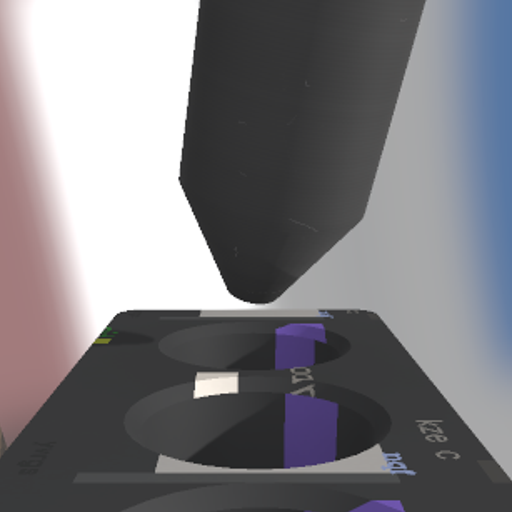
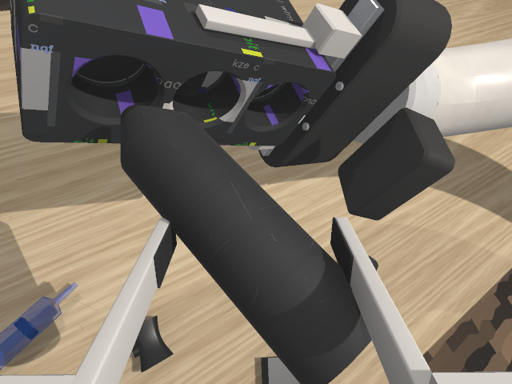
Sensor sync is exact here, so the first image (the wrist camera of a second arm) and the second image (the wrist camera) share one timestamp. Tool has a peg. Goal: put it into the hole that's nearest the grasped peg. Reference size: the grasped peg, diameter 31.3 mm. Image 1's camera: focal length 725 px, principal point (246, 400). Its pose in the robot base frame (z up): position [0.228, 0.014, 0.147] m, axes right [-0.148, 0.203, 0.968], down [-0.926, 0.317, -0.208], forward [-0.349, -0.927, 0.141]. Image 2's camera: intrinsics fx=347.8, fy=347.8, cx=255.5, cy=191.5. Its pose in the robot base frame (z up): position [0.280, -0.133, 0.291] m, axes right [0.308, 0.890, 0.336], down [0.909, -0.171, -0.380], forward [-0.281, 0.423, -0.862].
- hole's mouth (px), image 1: (254, 342)
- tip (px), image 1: (252, 290)
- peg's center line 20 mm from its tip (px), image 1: (274, 184)
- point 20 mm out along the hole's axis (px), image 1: (254, 235)
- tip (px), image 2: (131, 115)
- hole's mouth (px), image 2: (117, 93)
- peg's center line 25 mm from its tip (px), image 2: (169, 156)
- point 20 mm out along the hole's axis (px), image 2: (128, 132)
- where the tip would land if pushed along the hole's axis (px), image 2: (126, 95)
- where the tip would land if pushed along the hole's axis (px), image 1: (252, 347)

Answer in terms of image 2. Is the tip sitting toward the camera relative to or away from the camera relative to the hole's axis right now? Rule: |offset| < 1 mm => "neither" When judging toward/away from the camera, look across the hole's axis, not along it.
away

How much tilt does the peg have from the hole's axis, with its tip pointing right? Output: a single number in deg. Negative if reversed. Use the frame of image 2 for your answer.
-20.6

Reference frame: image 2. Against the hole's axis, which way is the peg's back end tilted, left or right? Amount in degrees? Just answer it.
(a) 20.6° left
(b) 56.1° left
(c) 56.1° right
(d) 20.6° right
d

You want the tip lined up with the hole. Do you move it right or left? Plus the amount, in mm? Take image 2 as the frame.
3 mm left
